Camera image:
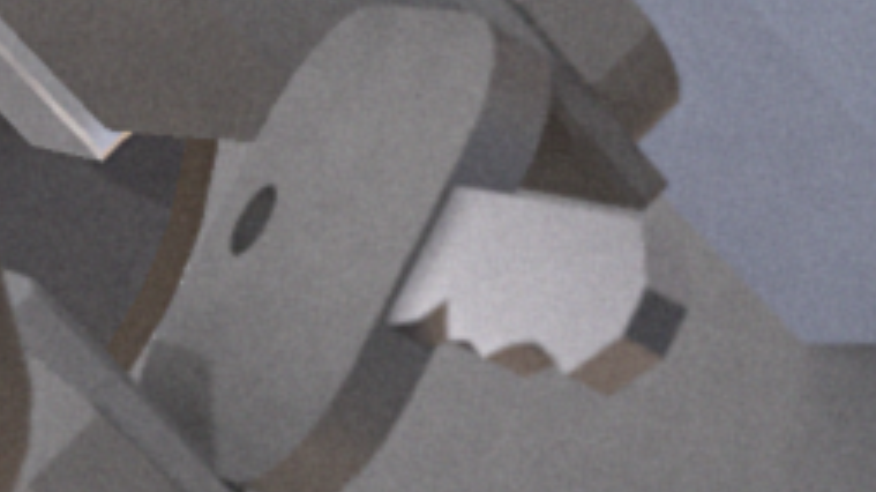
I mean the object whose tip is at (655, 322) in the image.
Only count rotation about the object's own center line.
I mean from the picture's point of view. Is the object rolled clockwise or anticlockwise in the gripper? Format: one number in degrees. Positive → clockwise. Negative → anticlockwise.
-19
